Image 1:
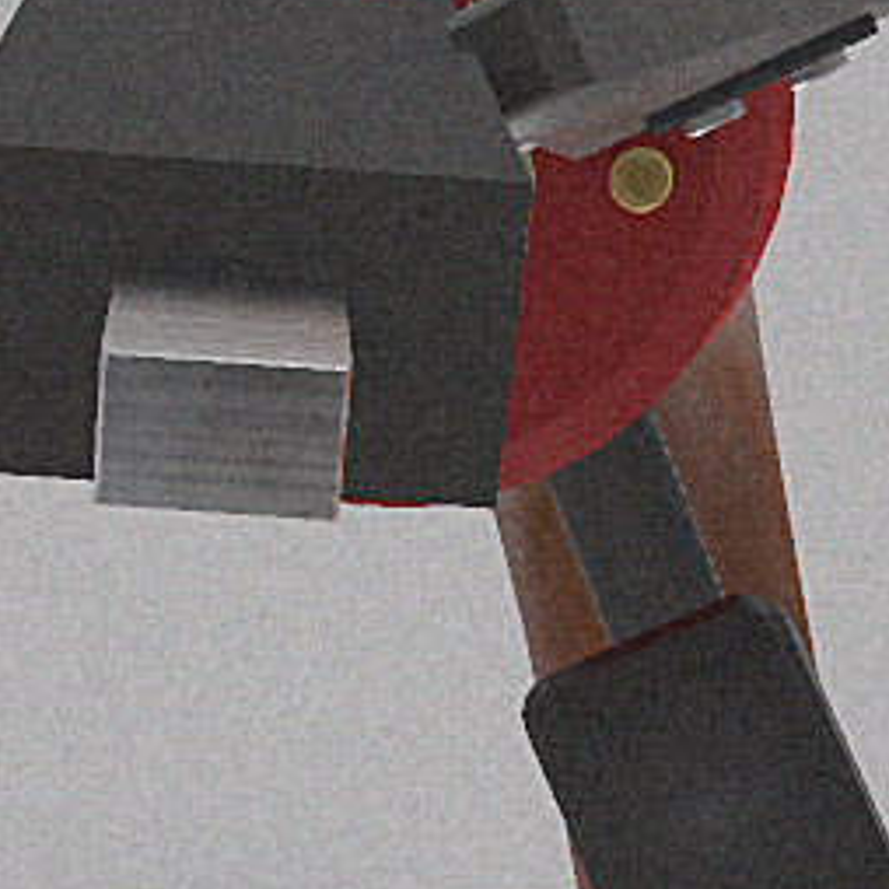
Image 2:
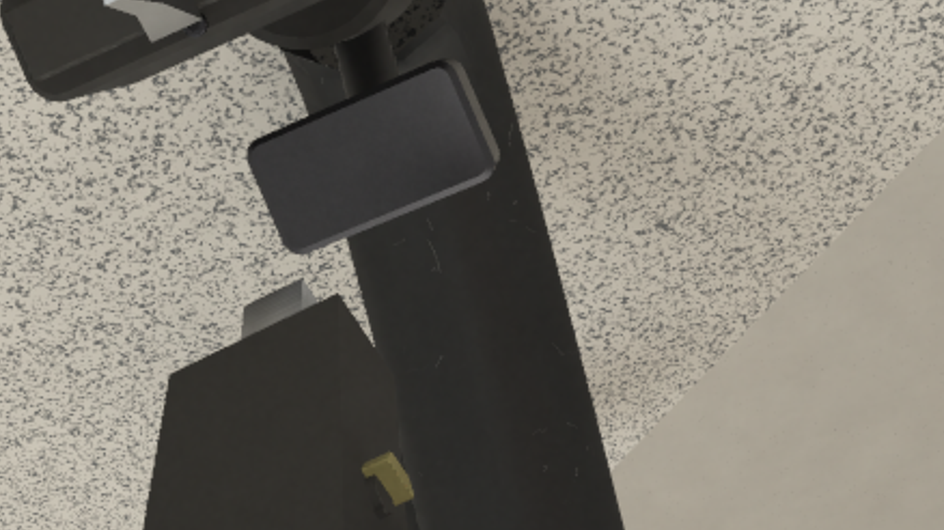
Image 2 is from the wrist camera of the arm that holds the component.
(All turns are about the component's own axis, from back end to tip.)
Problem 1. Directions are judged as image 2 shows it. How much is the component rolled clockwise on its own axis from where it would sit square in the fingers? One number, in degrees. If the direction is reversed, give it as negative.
-30

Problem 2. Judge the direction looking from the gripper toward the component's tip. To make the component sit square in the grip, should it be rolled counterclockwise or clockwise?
Clockwise

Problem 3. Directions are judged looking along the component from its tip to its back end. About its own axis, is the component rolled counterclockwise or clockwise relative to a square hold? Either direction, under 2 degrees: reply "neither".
Clockwise

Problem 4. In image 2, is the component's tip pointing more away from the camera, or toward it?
Away
